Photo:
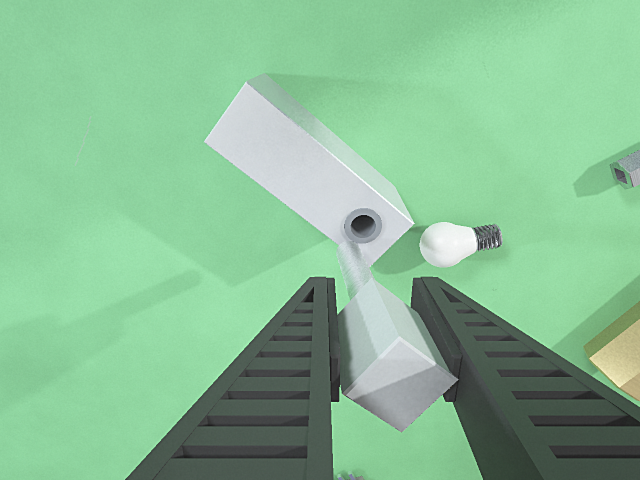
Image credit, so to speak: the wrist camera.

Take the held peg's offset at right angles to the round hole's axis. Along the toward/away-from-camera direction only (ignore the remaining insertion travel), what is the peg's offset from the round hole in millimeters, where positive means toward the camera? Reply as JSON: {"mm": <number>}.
{"mm": -6.5}
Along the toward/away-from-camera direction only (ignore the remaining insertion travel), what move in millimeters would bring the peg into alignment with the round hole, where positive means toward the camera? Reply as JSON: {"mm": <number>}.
{"mm": 6.5}
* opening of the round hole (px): [363, 226]
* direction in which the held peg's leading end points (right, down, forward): [-0.07, -0.33, 0.94]
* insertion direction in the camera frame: [0.00, -0.45, 0.89]
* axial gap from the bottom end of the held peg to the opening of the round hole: 0.56 cm
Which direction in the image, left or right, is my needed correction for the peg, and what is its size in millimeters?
Right, 7.0 mm
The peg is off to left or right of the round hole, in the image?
Left
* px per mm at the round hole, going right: 2.8
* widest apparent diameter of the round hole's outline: 25 px
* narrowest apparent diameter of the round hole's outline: 23 px
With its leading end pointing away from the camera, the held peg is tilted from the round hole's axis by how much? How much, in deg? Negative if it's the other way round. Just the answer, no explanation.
6.1
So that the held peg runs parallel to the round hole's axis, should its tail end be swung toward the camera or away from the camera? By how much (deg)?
6.1 degrees away
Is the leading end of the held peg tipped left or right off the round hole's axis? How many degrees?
5.4 degrees left
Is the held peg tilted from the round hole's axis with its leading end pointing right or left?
left
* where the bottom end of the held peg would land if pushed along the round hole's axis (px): [347, 245]
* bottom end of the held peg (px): [348, 252]
